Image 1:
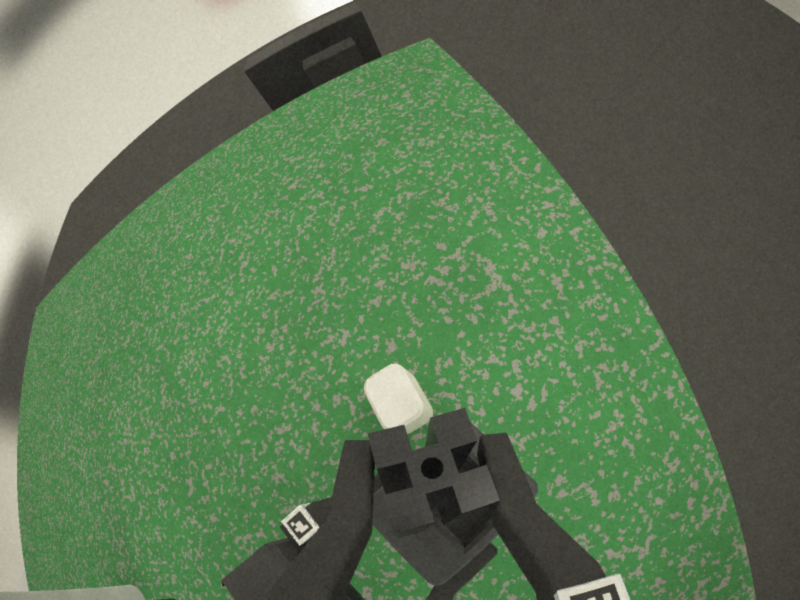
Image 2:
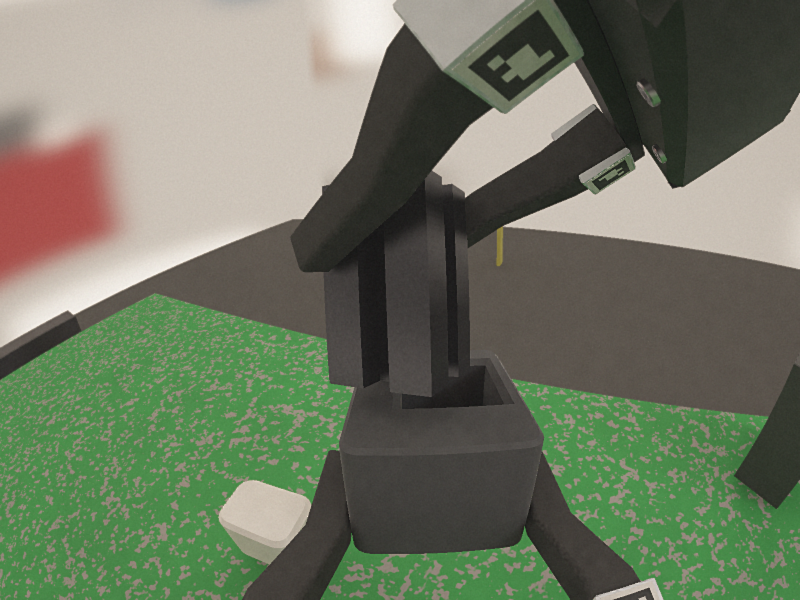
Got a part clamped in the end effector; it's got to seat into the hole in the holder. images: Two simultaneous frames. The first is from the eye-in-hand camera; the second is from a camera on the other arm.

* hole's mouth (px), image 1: (465, 500)
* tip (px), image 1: (423, 495)
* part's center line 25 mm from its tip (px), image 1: (426, 485)
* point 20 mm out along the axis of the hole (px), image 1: (466, 501)
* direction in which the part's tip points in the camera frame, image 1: [0.02, 0.62, 0.78]
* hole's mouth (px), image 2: (448, 380)
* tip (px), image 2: (403, 376)
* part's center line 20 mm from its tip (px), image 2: (401, 306)
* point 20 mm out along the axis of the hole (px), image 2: (449, 320)
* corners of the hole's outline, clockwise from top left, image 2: (400, 362), (485, 360), (506, 400), (399, 405)
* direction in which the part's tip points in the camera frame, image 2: [0.03, 1.00, 0.05]
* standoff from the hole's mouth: 6.9 mm
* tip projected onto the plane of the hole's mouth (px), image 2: (404, 397)
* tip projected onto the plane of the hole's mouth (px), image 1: (425, 495)
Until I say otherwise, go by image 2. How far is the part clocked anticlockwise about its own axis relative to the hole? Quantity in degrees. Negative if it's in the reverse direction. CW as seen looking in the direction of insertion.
-27
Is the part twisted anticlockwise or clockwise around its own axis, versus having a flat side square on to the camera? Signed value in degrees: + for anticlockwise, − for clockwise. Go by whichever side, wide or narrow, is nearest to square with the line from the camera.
-28
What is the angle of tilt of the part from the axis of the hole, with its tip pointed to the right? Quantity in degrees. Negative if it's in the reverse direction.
1
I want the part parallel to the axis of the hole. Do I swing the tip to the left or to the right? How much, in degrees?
left, 1 degree
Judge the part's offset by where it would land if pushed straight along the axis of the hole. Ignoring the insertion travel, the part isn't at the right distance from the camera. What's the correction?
Move it farther from the camera.
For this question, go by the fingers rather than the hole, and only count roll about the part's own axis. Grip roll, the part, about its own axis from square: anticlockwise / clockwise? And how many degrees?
anticlockwise, 14 degrees
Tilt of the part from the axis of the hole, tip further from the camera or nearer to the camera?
nearer
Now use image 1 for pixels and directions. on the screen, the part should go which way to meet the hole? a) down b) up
a
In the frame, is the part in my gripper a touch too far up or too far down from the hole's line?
up
